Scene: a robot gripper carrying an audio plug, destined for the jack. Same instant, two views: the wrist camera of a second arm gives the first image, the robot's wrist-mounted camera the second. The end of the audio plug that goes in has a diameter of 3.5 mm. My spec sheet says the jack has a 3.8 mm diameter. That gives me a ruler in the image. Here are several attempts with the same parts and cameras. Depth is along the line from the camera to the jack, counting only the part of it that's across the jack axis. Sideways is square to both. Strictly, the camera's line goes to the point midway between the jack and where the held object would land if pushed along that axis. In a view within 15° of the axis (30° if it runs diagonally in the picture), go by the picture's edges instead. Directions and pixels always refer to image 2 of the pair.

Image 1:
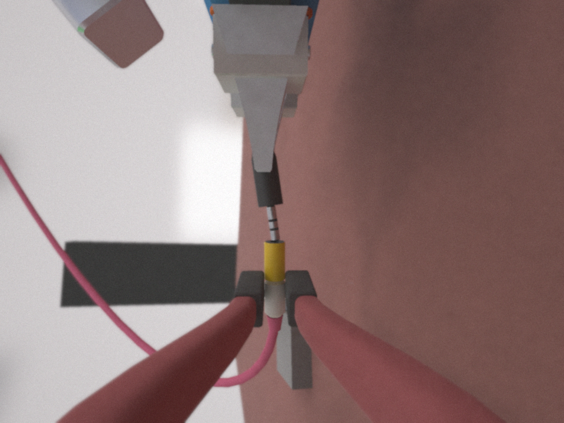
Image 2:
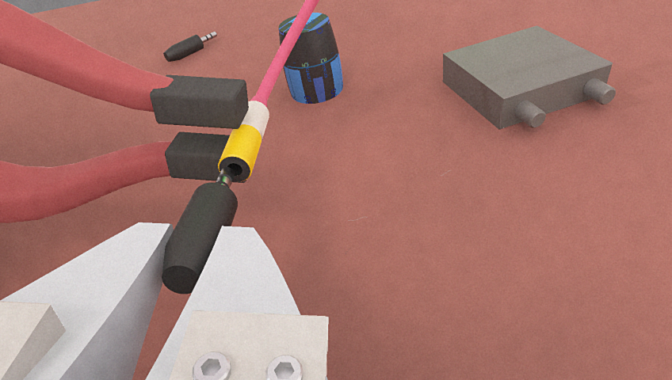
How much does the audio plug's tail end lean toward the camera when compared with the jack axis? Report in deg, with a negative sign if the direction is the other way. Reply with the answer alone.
8.3
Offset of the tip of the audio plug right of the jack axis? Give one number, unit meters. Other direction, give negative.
-0.001
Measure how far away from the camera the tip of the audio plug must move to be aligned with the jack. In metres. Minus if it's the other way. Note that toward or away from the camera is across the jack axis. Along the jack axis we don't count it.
-0.001

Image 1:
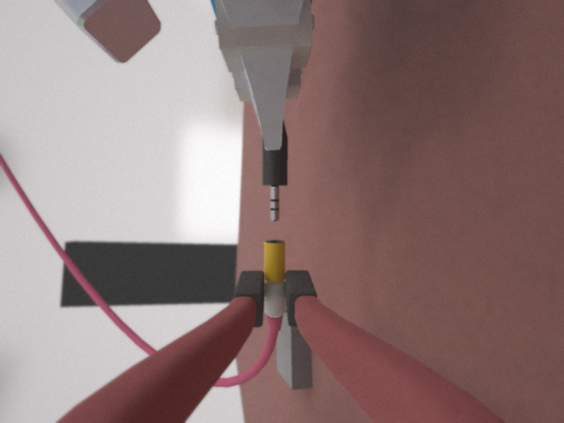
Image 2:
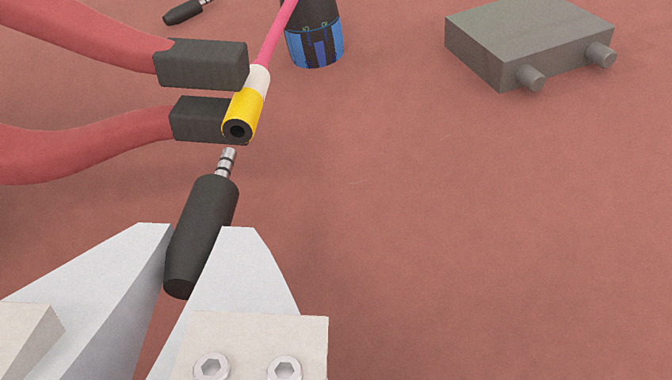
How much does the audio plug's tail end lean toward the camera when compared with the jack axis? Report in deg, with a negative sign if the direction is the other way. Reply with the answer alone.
-0.3
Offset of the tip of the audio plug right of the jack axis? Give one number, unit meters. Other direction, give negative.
0.000
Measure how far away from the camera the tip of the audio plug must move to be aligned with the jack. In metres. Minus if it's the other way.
0.000

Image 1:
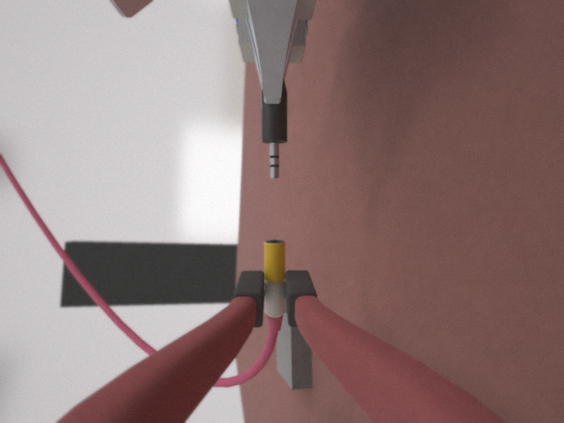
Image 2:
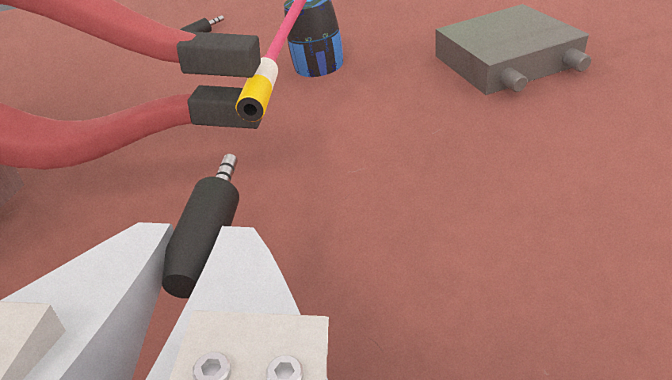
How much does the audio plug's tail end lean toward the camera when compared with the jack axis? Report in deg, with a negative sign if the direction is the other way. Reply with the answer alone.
0.0
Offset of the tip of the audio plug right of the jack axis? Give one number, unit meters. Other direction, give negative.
0.000
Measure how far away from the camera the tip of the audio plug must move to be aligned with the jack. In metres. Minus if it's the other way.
0.000

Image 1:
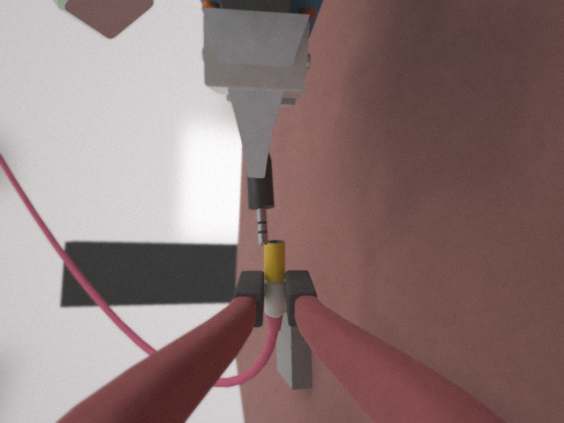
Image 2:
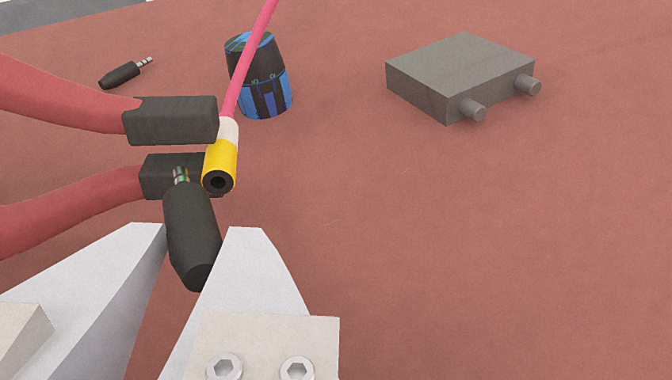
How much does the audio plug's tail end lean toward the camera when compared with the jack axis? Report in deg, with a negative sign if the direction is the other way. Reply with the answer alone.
7.2
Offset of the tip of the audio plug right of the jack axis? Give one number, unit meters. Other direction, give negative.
-0.009
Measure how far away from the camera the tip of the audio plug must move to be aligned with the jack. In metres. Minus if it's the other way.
0.002

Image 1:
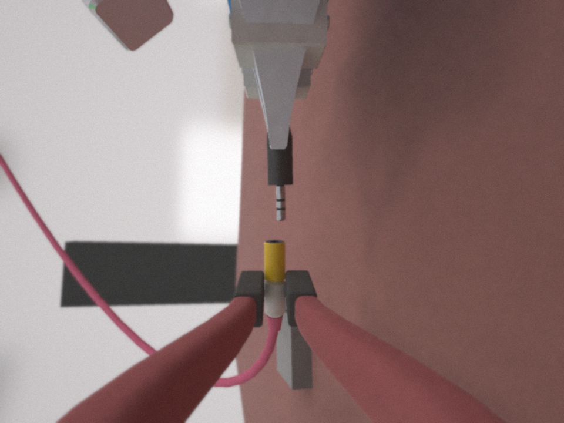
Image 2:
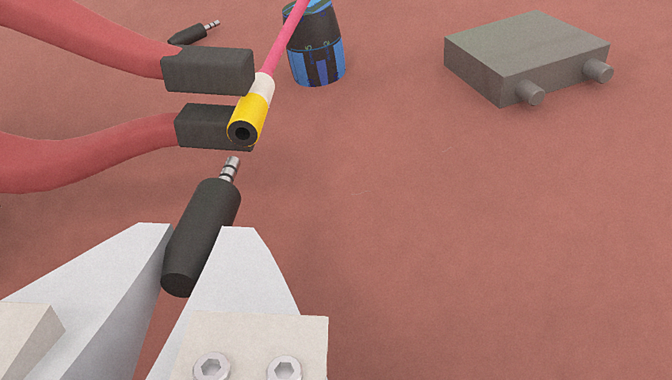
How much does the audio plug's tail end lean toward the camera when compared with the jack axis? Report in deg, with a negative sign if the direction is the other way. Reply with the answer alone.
0.6
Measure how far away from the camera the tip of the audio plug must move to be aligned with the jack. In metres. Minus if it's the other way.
-0.003

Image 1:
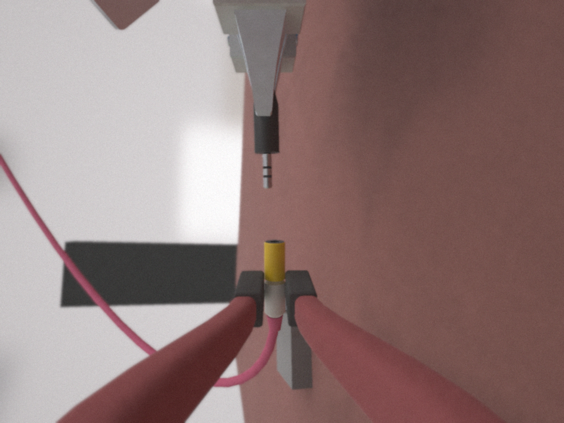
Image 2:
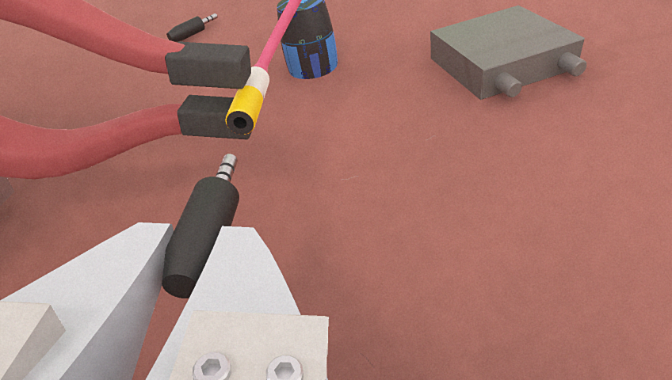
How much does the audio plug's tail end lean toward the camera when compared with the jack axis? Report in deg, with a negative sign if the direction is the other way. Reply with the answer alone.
0.9
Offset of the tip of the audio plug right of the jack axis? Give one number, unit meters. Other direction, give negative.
0.001
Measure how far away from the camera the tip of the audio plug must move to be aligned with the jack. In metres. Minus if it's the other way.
0.003
